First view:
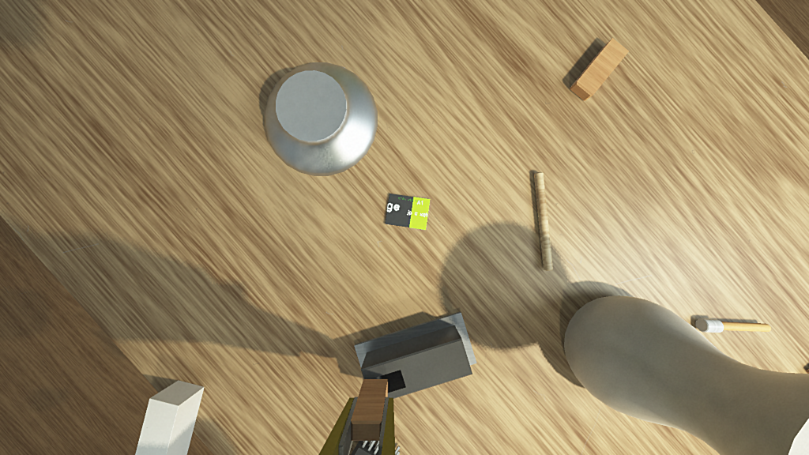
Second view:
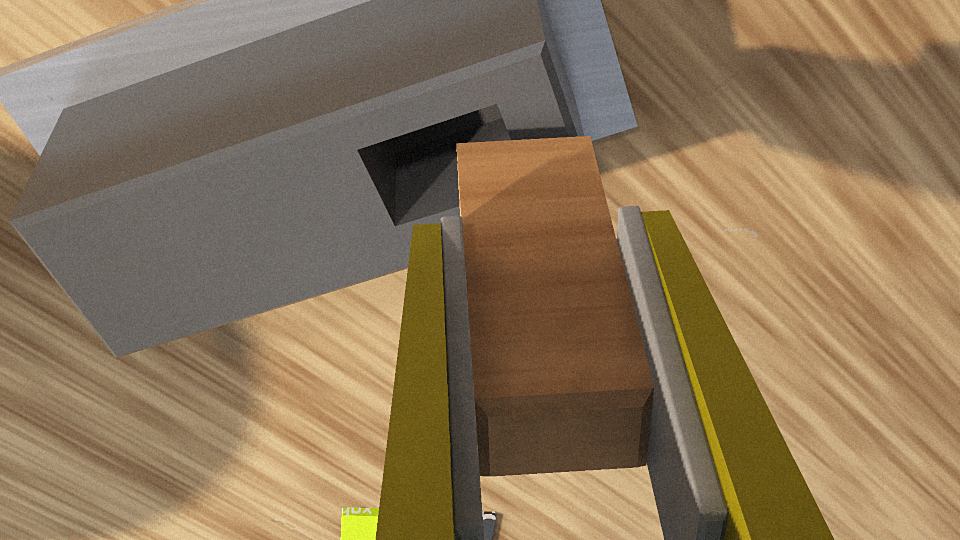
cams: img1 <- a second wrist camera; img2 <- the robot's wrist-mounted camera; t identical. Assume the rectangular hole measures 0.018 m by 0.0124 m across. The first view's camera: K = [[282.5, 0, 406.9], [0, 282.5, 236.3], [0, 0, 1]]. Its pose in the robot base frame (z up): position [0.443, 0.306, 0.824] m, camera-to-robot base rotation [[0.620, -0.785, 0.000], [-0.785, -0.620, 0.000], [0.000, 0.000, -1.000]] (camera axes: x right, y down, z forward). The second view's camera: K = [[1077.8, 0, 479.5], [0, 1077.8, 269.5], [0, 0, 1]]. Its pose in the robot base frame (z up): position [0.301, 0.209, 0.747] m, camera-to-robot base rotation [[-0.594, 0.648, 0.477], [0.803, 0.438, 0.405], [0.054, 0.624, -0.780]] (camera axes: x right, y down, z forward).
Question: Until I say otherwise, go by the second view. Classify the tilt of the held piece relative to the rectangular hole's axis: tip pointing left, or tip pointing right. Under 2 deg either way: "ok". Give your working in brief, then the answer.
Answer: Tip at (522, 170)
30 mm back along its center line: (548, 336)
If it were straight, that would be at (548, 336)
The difference has a component of 0.0 px left
At about 10.01 px/mm, that's 0.0 / 10.01 = 0.0 mm
Its tail end leans asin(0.0 / 30) = 0° that way
Answer: ok
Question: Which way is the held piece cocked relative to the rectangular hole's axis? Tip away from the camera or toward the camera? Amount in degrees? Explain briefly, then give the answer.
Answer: Tip at (522, 170)
30 mm back along its center line: (548, 336)
If it were straight, that would be at (548, 336)
The difference has a component of 0.0 px away from the camera
At about 7.38 px/mm, that's 0.0 / 7.38 = 0.0 mm
Its tail end leans asin(0.0 / 30) = 0° that way
Answer: 0 deg
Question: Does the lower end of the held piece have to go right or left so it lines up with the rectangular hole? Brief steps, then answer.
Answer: Tip at (522, 170), rectangular hole at (444, 167)
Gap along the axis ≈ 2.8 mm
Pushed straight in, it lands at (520, 157)
Its miss has a component of 77.4 px right
Scale that way ≈ 8.07 px/mm
Offset = 77.4 / 8.07 = 9.6 mm
Answer: left
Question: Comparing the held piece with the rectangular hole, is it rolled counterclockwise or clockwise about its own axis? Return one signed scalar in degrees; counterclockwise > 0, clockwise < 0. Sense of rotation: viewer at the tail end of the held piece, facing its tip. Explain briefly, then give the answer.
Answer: Across its tip, its midline runs from (467, 173) to (578, 167)
Matched to the rectangular hole, that would run from (470, 187) to (576, 153)
So it's rolled about 17° clockwise
Answer: -17
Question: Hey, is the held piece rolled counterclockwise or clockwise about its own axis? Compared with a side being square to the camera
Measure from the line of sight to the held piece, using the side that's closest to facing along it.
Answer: clockwise
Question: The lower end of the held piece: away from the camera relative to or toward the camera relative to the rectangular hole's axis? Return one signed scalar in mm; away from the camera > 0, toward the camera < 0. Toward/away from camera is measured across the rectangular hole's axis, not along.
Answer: -0.2
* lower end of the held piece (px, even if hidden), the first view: (375, 385)
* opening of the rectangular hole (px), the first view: (390, 382)
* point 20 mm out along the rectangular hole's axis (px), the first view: (388, 399)
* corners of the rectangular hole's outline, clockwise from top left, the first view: (374, 377), (400, 369), (406, 387), (380, 395)
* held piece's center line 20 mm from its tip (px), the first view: (372, 403)
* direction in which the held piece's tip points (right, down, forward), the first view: [0.00, 0.00, 1.00]
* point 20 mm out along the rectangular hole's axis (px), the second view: (449, 267)
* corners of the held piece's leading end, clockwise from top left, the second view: (465, 145), (579, 139), (577, 194), (468, 200)
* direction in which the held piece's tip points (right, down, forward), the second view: [-0.05, -0.62, 0.78]
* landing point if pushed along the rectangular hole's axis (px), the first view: (376, 383)
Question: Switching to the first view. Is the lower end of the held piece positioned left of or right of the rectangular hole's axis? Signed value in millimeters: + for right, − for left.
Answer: -9.3
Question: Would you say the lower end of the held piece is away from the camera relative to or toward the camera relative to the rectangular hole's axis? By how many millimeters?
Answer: 2.3 mm away
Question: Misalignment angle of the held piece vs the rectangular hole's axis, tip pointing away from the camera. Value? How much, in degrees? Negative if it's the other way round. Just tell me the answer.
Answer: 0
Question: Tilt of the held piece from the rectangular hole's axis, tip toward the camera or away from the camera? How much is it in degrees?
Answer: 0 deg
